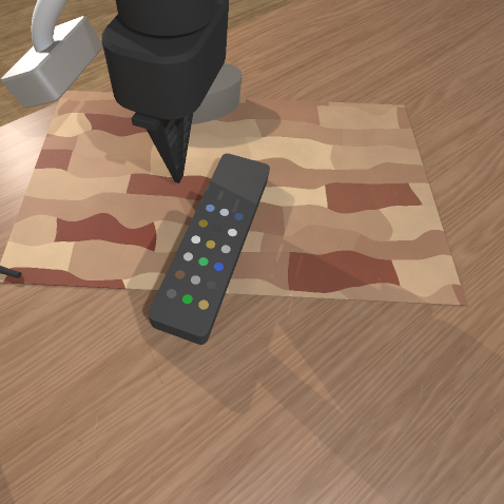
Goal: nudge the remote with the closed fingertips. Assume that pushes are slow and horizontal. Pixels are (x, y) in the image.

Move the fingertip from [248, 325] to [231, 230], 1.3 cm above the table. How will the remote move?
It slides along with almost no turn.
